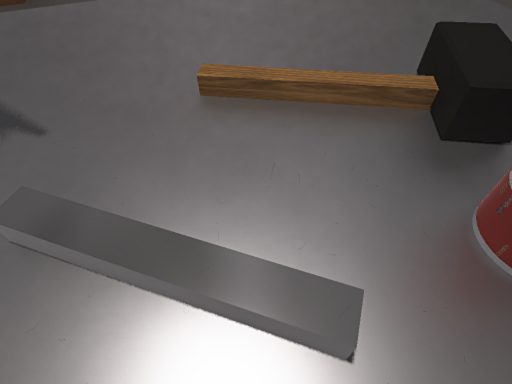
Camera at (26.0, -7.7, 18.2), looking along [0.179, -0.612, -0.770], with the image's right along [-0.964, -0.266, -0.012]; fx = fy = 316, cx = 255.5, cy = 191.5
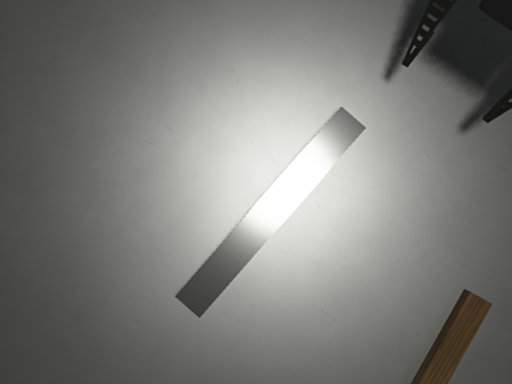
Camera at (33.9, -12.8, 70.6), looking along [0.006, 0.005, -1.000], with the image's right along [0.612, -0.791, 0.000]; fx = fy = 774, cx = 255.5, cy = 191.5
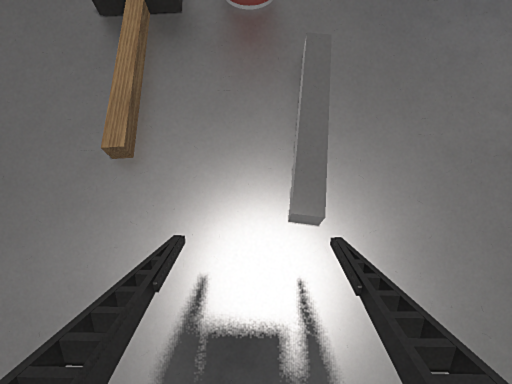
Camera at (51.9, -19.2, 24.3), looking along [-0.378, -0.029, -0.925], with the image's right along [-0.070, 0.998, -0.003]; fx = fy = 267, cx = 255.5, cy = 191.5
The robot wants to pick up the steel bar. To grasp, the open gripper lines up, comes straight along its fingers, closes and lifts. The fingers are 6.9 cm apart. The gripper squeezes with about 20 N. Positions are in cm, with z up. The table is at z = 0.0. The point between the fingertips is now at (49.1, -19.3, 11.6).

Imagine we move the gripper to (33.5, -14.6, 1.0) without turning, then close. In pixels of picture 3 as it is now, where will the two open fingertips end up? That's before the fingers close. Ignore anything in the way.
(279, 117) and (344, 118)

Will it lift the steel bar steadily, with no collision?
Yes

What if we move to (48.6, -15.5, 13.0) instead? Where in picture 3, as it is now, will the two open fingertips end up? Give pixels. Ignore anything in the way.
(268, 224) and (428, 226)

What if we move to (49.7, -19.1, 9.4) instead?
(197, 257) and (324, 259)

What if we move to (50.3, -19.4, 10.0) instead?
(188, 268) and (321, 270)

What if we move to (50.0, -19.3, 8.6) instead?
(195, 265) and (317, 267)

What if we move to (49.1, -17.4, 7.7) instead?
(231, 254) and (344, 256)

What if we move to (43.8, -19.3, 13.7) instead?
(193, 119) and (337, 121)

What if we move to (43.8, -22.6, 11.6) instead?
(143, 140) and (267, 141)
